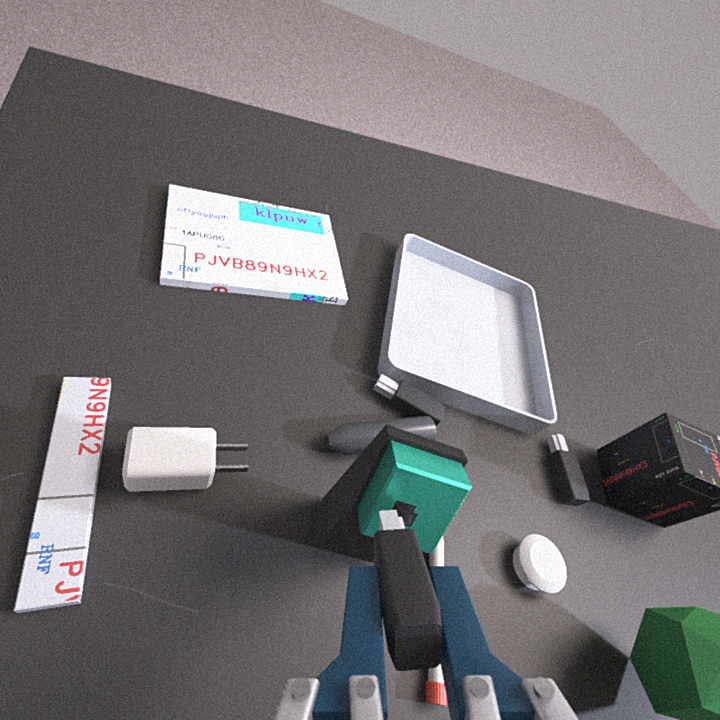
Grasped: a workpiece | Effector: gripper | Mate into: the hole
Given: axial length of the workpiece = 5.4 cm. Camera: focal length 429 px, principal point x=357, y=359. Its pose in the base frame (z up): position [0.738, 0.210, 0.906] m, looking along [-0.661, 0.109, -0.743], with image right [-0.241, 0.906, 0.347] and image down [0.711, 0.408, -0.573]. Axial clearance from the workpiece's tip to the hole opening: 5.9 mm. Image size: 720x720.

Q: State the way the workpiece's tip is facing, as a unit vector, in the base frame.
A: [-0.80, -0.08, -0.59]
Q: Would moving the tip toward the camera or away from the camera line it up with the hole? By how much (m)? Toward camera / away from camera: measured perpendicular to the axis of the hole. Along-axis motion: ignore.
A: 0.003 m away
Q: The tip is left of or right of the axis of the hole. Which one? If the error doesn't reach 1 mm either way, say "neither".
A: left
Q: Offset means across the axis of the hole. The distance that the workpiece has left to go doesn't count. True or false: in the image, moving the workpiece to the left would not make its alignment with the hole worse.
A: False
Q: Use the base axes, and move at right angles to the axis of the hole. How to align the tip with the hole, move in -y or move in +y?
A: +y
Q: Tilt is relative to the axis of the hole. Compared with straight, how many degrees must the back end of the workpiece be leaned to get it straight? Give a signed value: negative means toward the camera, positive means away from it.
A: +5°
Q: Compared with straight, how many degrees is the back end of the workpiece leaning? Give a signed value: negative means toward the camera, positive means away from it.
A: -5°
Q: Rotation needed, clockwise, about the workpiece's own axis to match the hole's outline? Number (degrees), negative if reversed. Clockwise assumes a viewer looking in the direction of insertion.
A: 22
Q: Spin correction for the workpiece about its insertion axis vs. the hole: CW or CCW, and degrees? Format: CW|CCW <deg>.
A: CW 22
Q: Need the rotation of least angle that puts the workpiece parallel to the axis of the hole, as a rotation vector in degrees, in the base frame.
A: [-1, 6, 0]
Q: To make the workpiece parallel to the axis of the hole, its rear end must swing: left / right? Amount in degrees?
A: 3° left
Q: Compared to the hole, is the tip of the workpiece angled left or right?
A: Left.
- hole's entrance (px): x=399, y=516
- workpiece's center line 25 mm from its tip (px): x=399, y=570
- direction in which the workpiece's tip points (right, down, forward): [-0.09, -0.27, 0.96]
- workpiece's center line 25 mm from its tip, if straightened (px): x=395, y=576
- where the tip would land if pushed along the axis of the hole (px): x=385, y=512
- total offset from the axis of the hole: 0.006 m
